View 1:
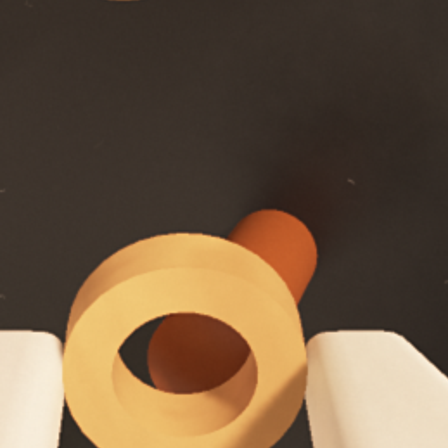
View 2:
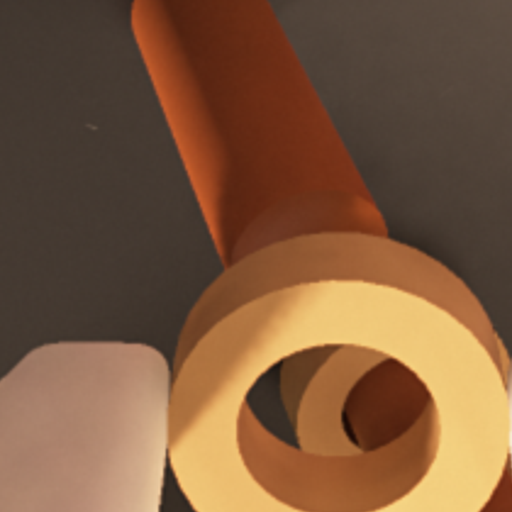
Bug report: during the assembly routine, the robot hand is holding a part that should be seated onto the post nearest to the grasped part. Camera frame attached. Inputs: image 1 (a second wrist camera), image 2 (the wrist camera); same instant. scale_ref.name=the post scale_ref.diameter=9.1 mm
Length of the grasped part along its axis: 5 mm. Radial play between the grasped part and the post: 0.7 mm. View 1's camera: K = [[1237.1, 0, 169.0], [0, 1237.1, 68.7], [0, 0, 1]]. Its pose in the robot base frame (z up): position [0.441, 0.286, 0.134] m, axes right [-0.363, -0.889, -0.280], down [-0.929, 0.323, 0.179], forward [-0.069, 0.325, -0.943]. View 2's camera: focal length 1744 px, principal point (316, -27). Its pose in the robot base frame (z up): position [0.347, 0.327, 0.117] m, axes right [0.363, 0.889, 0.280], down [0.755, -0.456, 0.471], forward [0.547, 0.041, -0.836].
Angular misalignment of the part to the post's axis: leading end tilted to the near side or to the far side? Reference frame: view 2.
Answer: far side

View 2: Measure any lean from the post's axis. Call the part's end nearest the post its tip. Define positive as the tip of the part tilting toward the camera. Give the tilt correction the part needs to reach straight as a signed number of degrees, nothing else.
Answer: 14

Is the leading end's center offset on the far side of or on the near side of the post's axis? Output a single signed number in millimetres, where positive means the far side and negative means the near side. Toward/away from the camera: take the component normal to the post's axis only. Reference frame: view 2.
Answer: 4.2

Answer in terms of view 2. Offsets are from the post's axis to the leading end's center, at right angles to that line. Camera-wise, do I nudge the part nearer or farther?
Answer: nearer

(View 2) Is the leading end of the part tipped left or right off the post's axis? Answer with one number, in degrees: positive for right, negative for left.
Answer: 12

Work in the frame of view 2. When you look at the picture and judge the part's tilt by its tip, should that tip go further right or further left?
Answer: The tip should go further left.
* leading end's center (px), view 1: (184, 335)
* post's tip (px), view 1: (202, 364)
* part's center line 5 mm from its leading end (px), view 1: (184, 373)
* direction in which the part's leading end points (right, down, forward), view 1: [0.00, -0.34, 0.94]
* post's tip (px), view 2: (309, 258)
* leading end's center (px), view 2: (337, 374)
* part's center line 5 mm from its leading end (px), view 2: (338, 428)
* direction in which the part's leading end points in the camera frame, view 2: [0.00, -0.34, 0.94]
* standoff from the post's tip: 4.8 mm
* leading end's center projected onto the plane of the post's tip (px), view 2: (312, 318)
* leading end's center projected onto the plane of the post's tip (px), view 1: (200, 312)

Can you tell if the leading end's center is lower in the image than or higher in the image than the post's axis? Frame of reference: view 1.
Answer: higher

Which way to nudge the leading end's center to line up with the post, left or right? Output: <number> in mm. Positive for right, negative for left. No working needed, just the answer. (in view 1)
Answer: 0.2

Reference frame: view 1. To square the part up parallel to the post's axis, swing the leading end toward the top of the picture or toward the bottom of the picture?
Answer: down
